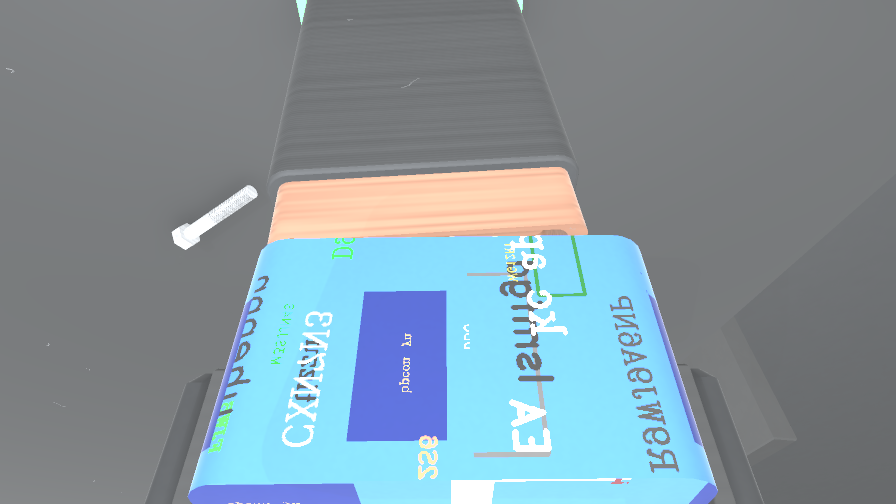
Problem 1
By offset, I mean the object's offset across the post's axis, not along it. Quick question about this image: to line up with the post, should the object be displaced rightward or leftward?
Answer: It should be displaced leftward.
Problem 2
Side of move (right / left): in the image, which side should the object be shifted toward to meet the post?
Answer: Left
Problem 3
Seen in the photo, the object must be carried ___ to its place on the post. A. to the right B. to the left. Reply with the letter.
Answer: B
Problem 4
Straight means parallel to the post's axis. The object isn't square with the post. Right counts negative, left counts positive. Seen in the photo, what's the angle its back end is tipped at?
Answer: 4°
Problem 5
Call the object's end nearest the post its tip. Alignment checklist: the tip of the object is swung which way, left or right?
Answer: right
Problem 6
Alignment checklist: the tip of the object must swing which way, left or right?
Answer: left
